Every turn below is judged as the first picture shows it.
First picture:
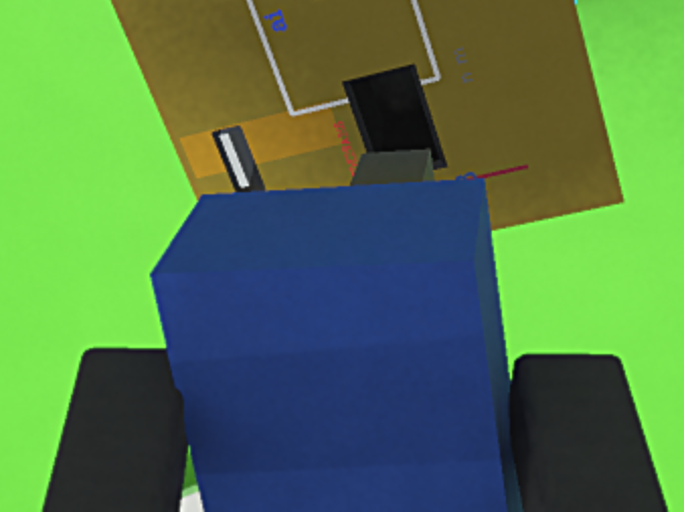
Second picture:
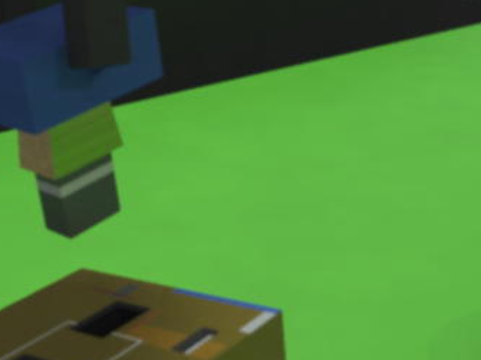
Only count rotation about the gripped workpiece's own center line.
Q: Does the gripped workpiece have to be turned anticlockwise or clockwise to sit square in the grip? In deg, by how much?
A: 9.9° clockwise
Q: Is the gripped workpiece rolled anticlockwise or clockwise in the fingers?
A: anticlockwise
